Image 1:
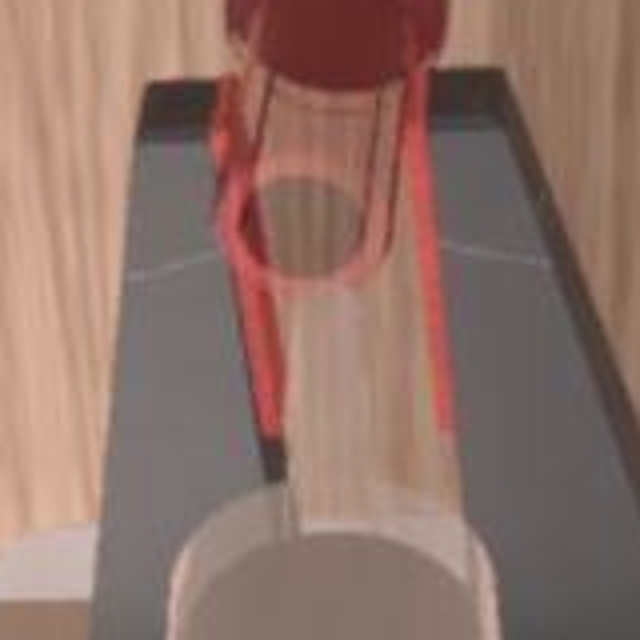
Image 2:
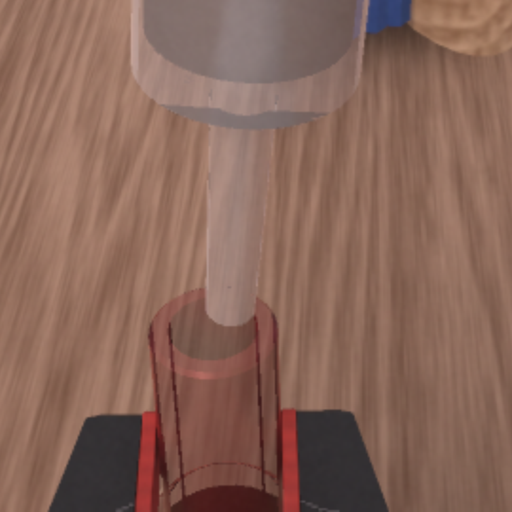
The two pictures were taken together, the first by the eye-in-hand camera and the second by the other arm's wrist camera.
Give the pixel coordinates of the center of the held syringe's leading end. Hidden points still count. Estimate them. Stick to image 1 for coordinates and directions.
[327, 309]
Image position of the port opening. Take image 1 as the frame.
[301, 228]
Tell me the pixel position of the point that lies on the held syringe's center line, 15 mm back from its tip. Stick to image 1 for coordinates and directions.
[330, 474]
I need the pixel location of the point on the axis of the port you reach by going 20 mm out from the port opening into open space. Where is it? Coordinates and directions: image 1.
[268, 433]
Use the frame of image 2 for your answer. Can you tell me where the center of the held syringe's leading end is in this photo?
[230, 308]
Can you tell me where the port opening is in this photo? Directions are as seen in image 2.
[213, 327]
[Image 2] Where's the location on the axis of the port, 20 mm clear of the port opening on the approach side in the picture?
[200, 138]
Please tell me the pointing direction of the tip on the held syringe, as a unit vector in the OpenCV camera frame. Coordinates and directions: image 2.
[-0.06, 0.88, 0.46]
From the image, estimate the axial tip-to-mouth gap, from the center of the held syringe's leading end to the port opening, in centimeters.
0.5
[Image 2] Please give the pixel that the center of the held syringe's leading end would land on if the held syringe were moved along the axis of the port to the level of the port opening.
[232, 350]
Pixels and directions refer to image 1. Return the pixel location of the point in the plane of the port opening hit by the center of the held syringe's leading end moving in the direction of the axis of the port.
[334, 264]
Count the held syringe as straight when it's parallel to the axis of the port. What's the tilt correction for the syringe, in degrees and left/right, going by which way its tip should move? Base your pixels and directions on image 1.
6° right
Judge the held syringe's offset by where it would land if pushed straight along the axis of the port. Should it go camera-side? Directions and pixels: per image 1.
Yes.
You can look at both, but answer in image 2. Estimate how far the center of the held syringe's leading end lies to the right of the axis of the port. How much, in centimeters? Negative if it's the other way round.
0.2
